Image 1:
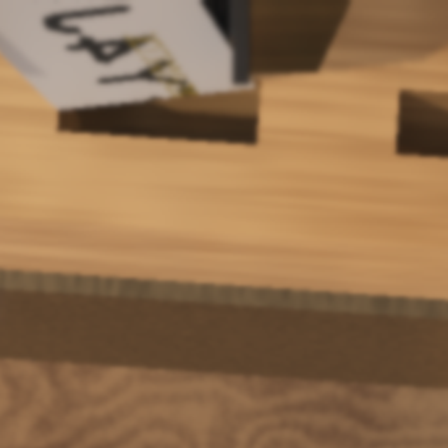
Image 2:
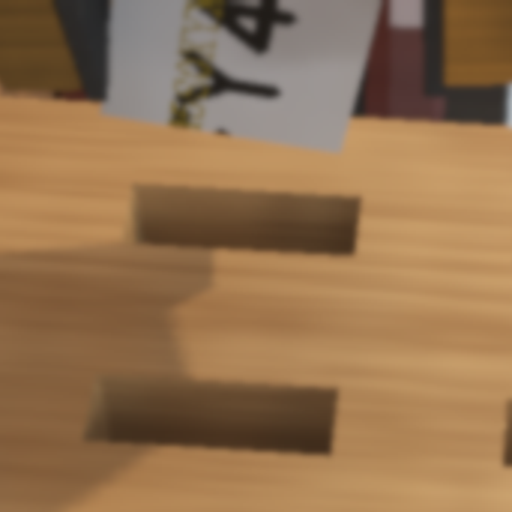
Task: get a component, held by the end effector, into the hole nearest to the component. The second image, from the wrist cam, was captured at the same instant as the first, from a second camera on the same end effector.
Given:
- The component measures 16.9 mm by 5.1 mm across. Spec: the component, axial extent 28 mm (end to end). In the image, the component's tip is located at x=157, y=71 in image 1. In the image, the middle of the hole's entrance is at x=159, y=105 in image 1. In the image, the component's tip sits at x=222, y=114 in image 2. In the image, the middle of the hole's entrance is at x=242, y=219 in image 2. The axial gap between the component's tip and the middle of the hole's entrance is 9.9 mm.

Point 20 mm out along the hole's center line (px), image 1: x=141, y=9
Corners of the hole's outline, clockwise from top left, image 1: x=61, y=65, x=261, y=79, x=257, y=145, x=56, y=131
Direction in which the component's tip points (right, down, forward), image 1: [0.24, 0.04, 0.97]
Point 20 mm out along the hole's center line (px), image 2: x=212, y=11
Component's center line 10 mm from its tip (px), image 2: x=242, y=7
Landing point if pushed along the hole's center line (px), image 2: x=236, y=211
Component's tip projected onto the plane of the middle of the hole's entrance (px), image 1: x=165, y=115
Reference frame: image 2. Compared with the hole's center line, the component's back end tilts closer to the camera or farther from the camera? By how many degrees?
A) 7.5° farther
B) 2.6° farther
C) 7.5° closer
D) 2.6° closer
D
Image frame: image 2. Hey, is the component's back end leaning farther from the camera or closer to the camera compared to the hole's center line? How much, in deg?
Closer, 2.6°
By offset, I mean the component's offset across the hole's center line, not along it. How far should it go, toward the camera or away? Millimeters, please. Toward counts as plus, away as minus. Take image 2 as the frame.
+0.9 mm
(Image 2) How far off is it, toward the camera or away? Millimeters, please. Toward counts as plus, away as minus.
-0.9 mm
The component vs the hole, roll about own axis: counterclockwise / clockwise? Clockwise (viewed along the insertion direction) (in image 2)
Counterclockwise
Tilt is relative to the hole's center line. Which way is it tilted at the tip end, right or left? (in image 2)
left
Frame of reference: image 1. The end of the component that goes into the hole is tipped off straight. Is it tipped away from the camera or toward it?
toward
